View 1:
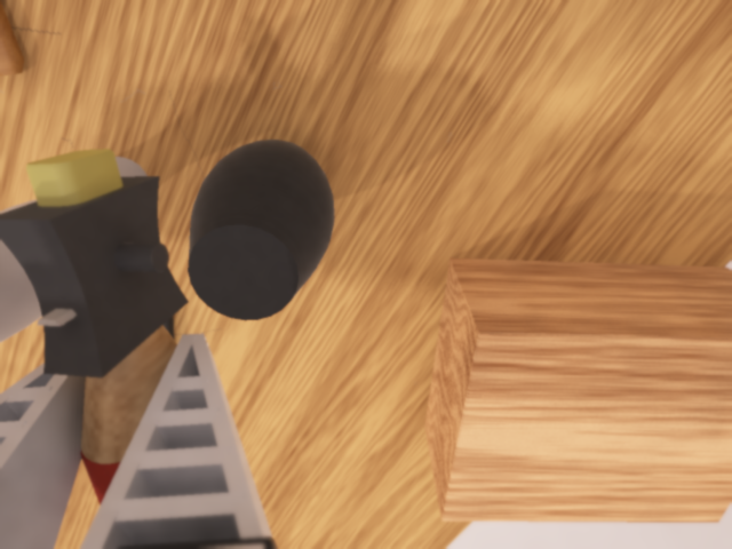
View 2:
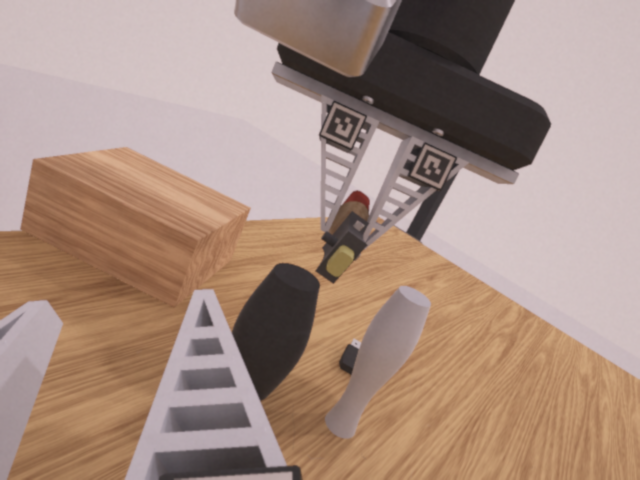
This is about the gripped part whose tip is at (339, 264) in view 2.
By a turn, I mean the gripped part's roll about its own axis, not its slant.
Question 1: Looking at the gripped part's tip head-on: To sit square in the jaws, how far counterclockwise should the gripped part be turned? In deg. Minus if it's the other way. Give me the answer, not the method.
12.7
